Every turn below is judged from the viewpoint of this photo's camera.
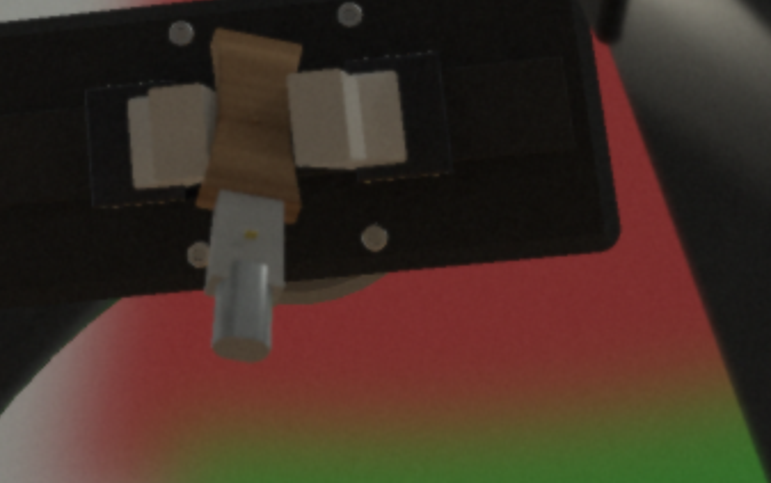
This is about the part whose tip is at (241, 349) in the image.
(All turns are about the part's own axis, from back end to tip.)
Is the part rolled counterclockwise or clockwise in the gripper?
clockwise

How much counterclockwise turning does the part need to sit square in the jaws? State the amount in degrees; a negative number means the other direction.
21.3
